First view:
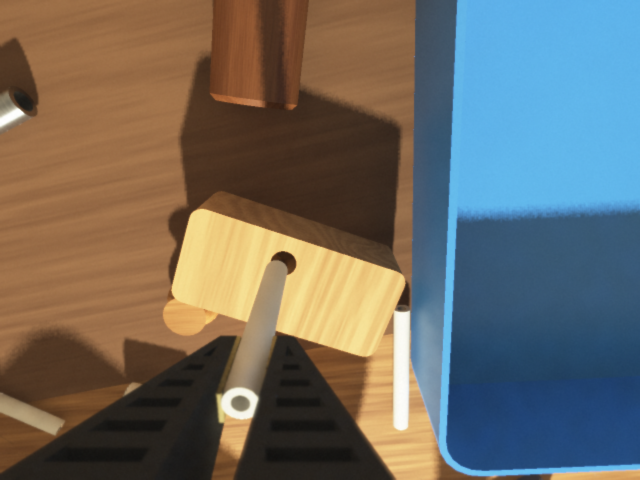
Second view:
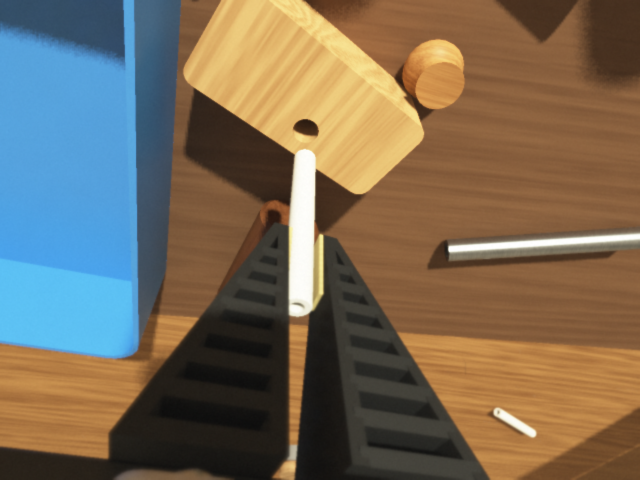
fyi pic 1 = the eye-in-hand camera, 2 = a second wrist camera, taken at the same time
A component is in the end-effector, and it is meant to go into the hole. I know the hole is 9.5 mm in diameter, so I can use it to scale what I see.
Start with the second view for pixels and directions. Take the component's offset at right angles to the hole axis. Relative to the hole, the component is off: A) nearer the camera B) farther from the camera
B

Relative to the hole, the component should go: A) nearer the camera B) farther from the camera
A

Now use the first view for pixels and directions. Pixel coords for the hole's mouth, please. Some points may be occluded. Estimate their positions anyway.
[283, 263]

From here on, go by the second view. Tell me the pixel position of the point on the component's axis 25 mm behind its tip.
[302, 204]

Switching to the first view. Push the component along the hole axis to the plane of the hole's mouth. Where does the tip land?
[280, 256]

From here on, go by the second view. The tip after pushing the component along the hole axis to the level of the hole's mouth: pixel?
[306, 138]

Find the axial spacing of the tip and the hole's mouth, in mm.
13.8 mm

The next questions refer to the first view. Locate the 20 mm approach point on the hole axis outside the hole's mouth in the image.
[277, 286]

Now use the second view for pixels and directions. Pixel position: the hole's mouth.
[305, 131]

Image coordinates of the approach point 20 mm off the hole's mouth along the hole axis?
[304, 161]

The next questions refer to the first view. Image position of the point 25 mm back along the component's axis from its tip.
[266, 306]

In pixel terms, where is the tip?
[276, 270]

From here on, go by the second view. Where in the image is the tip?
[304, 158]

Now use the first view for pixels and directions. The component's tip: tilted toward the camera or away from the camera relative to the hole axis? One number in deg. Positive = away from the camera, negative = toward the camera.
0
